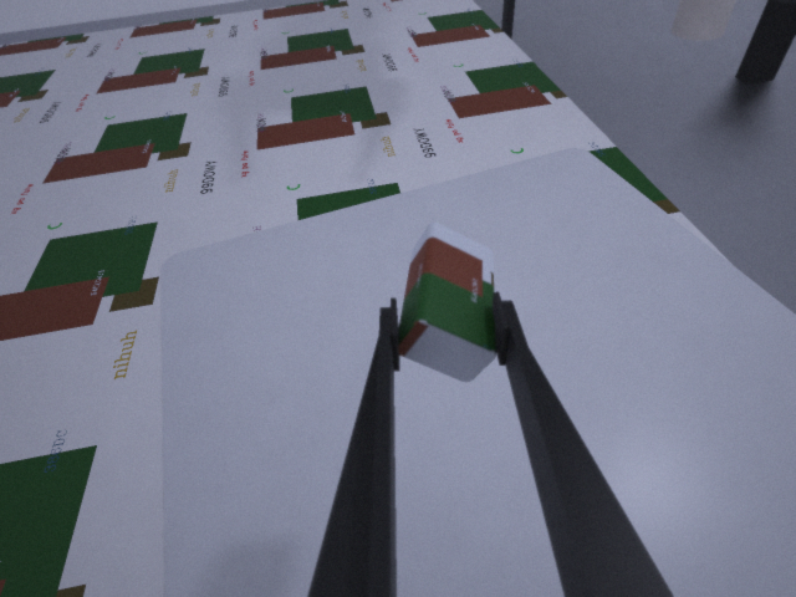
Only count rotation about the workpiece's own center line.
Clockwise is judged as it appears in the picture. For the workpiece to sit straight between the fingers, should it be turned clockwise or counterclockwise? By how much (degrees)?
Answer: Counterclockwise, 30°
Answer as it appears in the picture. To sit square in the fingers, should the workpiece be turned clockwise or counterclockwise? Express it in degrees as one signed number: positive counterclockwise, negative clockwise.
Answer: +30
